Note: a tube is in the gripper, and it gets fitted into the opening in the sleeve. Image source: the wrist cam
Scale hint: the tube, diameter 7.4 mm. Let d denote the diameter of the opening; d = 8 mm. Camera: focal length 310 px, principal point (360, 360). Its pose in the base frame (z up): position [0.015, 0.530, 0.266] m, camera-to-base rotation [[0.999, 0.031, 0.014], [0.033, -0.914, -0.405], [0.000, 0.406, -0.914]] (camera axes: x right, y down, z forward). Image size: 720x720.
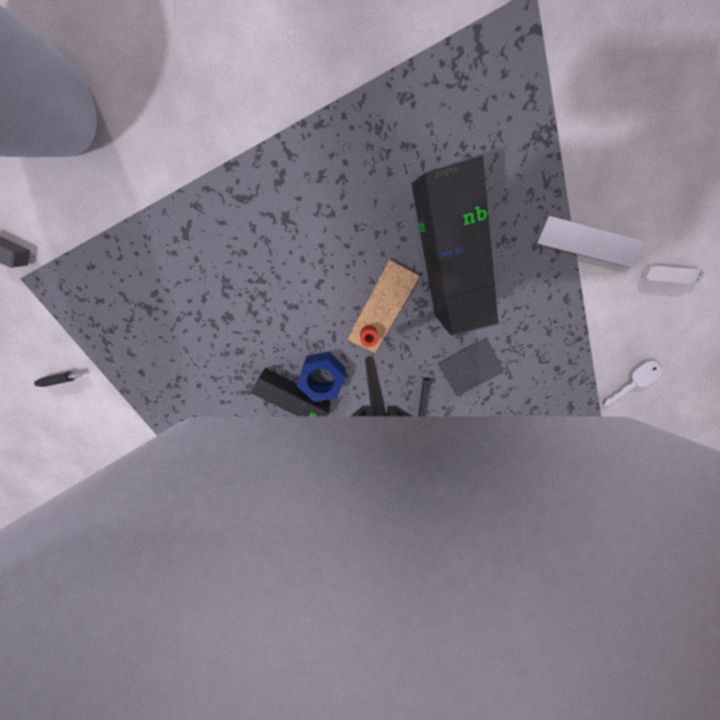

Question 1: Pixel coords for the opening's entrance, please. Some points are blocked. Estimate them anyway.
(369, 338)
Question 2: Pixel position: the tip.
(369, 360)
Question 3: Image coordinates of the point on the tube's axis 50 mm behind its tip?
(374, 385)
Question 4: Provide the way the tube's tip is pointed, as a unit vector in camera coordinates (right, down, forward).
[-0.02, -0.30, 0.95]
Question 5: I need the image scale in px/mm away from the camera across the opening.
1.1
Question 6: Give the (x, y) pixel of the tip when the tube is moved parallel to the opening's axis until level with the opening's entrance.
(368, 344)
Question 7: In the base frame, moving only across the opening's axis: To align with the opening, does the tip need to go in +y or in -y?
+y
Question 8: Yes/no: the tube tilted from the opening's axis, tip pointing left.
Yes
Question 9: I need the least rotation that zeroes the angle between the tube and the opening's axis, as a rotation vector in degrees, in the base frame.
[7, -1, 0]
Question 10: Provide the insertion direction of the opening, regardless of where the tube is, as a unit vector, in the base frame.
[0.00, 0.00, -1.00]
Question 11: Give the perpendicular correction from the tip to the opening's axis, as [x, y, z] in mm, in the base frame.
[0.4, 5.2, 0.0]
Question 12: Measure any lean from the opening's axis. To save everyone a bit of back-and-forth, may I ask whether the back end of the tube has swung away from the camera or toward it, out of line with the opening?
Toward
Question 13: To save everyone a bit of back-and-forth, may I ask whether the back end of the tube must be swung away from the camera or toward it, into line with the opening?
Away
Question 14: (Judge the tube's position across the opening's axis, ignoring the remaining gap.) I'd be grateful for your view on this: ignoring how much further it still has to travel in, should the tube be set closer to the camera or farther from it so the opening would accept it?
closer
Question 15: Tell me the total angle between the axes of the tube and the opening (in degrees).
7 degrees
